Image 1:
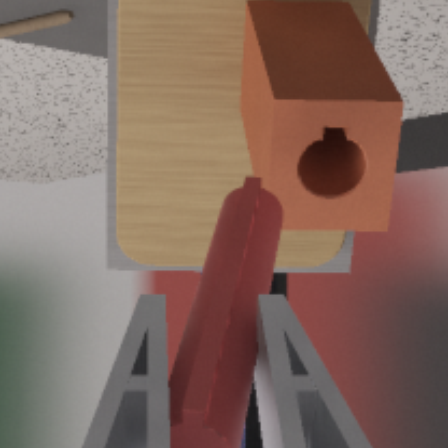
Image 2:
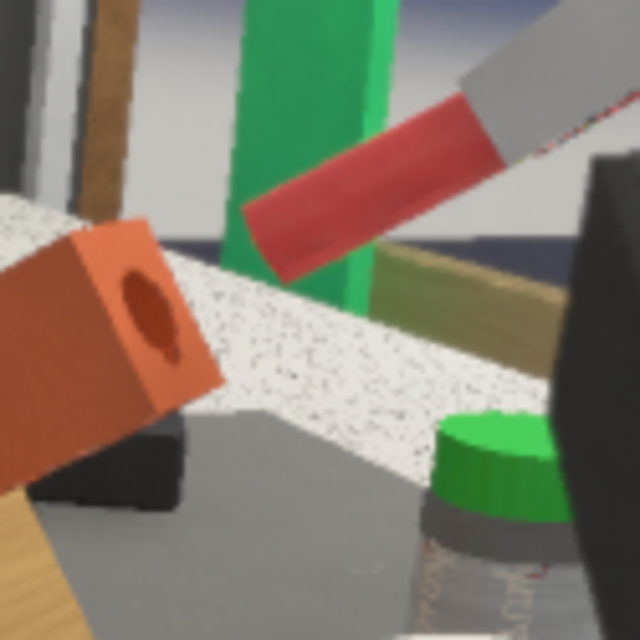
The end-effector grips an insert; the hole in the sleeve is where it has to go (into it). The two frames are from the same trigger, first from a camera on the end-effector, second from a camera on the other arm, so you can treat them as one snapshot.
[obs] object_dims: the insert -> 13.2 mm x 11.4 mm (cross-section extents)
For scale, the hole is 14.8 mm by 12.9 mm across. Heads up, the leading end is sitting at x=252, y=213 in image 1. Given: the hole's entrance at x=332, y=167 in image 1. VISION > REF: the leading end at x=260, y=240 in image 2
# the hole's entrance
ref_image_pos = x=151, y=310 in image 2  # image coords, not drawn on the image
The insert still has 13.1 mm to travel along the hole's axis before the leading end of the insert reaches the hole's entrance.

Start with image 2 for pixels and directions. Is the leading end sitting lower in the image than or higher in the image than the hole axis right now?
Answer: higher

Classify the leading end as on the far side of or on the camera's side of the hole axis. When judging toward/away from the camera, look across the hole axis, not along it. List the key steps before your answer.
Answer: Image 2: leading end at x=260, y=240, hole at x=151, y=310
Image 1: leading end at x=252, y=213, hole at x=332, y=167
Let g be the gap along the axis, d the offset away from image 2's camera, and s the offset downward in image 2
s ≈ -1.3 mm
In image 2 it looks 19.1 mm out along the axis: 0.9 g + 0.44 d = 19.1
In image 1 it looks -16.3 mm across the axis (right is positive): -0.96 d + 0.29 s = -16.3
Solving: g = 13.1 mm, d = 16.6 mm
Answer: far side

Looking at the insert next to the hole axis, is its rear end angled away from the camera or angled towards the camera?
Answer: away
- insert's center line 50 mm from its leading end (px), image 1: x=210, y=384
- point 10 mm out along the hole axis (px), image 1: x=341, y=192
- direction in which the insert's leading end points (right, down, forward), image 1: [0.21, -0.39, 0.90]
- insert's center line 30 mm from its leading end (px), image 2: x=442, y=145
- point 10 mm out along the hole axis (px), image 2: x=208, y=279
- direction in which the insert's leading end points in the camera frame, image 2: [-0.85, 0.48, 0.24]
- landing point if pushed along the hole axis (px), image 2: x=189, y=279
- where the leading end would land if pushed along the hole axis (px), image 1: x=245, y=179
